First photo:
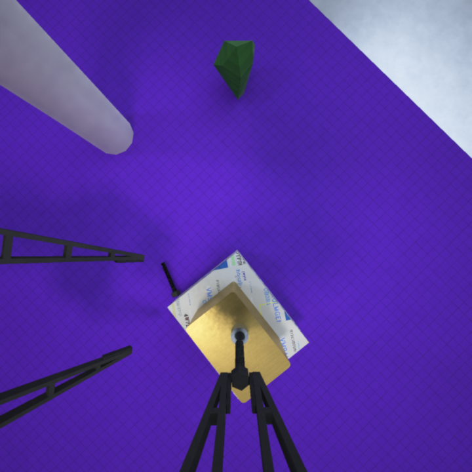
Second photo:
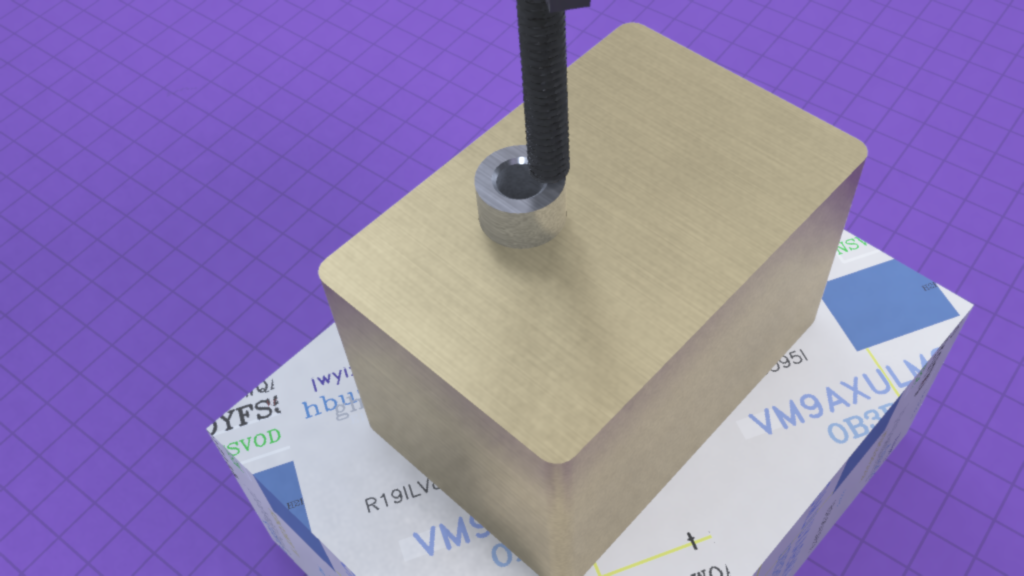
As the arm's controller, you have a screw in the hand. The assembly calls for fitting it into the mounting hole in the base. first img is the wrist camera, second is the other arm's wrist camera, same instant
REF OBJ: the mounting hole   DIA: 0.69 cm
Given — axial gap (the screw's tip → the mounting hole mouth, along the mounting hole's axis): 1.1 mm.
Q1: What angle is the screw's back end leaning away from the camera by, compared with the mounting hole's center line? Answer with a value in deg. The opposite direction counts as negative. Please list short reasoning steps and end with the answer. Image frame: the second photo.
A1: If it were straight, the screw would be seen about 43° from end-on
It's seen about 43° from end-on
Its back end leans 43 - 43 = 0°
Final answer: 0
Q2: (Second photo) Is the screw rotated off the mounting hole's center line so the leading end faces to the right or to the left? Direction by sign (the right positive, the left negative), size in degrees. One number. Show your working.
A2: Leading end at (549,169)
20 mm back along its center line: (543,60)
If it were straight, that would be at (544,60)
The difference has a component of 1.4 px to the left
At about 8.0 px/mm, that's 1.4 / 8.0 = 0.2 mm
Its back end leans asin(0.2 / 20) = 1° that way, so its leading end points to the right
Final answer: 1
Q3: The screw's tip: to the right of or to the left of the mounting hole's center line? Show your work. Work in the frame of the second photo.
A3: Leading end at (549,169), mounting hole at (520,178)
Gap along the axis ≈ 1.1 mm
Pushed straight in, it lands at (549,174)
Its miss has a component of 29.3 px to the right
Scale that way ≈ 7.08 px/mm
Offset = 29.3 / 7.08 = 4.1 mm
Final answer: right
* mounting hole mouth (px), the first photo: (239,336)
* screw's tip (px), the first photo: (239,343)
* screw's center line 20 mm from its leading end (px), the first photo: (239,357)
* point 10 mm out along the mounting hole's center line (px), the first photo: (239,343)
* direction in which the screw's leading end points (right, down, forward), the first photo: [0.01, 0.04, 1.00]
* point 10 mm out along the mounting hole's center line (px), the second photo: (516,127)
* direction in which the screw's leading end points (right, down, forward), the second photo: [0.06, 0.59, 0.81]
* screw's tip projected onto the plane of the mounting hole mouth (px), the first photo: (239,342)
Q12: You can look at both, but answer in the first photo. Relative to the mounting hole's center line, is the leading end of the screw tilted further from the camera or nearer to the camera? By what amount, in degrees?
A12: further, 1°
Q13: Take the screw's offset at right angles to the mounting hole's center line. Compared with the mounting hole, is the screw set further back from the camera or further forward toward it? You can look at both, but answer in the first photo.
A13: Further back
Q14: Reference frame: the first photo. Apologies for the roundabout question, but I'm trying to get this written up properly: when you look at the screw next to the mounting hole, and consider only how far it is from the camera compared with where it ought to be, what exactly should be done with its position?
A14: Move it closer to the camera
